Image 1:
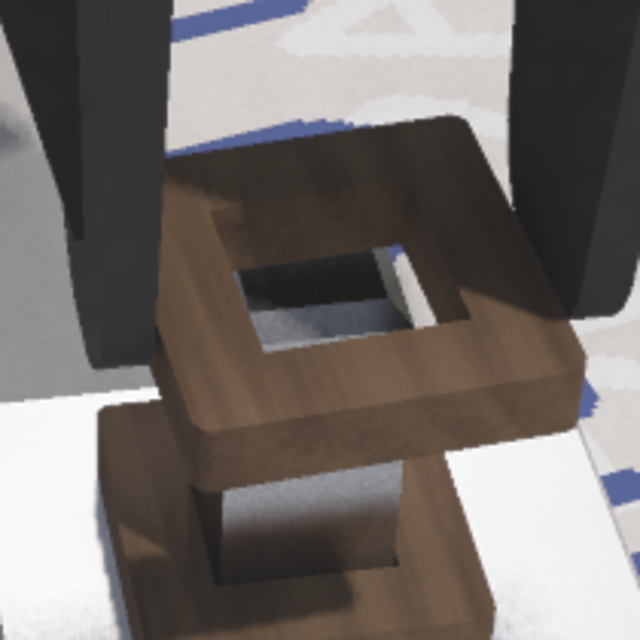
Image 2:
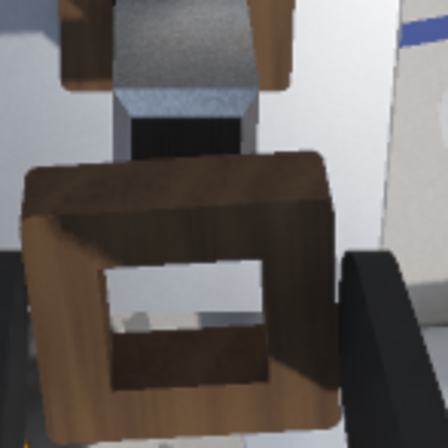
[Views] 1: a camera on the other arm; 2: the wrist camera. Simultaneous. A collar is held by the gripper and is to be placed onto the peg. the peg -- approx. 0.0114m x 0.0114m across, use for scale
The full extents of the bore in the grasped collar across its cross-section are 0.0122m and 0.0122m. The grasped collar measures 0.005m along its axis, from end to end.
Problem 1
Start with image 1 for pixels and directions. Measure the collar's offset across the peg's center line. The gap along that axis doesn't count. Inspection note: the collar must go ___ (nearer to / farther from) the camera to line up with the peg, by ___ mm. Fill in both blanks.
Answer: Farther from, 8.4 mm
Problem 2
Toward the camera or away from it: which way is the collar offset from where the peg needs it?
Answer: Toward
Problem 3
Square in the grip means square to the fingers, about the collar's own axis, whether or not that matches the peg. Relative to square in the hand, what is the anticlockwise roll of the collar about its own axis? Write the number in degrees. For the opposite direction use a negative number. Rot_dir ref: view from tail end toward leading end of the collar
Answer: +4
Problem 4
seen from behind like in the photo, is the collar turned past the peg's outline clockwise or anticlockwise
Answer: anticlockwise
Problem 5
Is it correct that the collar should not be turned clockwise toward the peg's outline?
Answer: No
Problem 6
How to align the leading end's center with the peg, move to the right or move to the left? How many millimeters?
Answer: left, 2.0 mm
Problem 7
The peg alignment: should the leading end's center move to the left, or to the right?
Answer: left
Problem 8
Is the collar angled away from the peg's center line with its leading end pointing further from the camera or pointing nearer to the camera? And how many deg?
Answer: further, 1 degree
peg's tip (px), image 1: (304, 258)
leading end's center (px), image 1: (332, 328)
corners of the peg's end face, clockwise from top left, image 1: (223, 219), (358, 206), (389, 298), (249, 312)
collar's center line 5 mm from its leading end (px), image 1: (337, 266)
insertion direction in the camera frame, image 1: [0.00, 0.76, 0.65]
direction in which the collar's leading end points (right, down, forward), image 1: [0.00, 0.75, 0.66]
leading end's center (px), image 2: (182, 270)
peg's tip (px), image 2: (185, 161)
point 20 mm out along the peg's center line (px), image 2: (198, 393)
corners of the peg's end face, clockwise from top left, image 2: (130, 116), (242, 116), (239, 205), (131, 205)
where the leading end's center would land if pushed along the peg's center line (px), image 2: (181, 248)
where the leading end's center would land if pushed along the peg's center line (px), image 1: (331, 355)
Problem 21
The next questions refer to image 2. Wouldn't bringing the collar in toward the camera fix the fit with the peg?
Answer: Yes
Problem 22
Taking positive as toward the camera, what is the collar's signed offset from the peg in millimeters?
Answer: -8.6 mm
